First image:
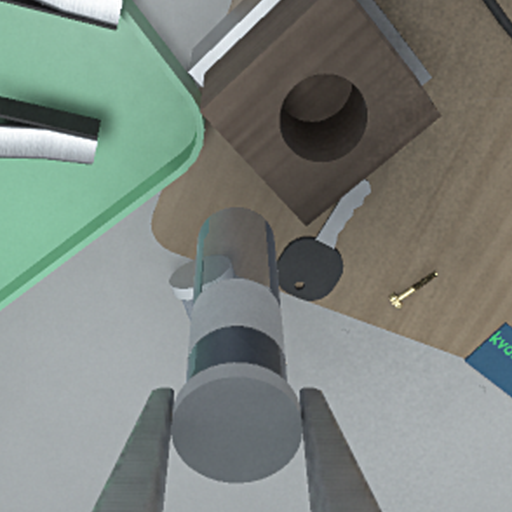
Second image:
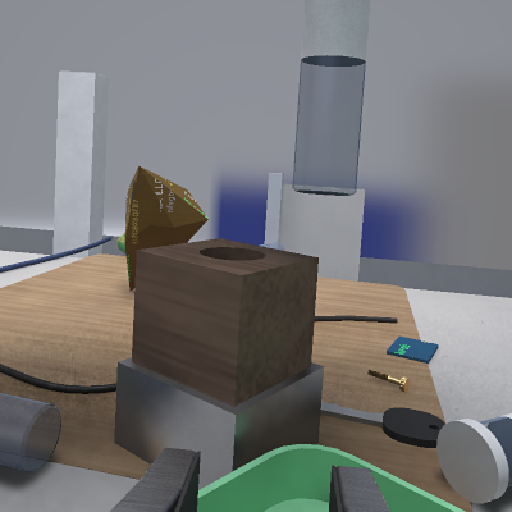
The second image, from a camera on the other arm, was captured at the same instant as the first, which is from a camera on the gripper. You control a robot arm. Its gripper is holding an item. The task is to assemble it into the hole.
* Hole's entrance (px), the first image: (323, 119)
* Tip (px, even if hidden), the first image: (236, 242)
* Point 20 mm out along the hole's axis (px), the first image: (329, 141)
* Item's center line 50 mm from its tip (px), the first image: (236, 332)
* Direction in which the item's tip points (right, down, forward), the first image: [0.00, -0.56, 0.83]
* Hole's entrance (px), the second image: (232, 253)
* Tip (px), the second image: (323, 192)
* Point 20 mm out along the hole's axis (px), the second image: (235, 201)
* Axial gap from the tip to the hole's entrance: 26.6 mm
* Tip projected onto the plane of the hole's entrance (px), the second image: (318, 269)
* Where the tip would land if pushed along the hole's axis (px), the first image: (236, 205)

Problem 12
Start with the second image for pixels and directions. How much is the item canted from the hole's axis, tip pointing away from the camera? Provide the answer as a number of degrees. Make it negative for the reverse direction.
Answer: 0

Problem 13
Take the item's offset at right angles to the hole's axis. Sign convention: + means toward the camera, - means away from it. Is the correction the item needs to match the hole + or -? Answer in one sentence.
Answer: The correction is -.
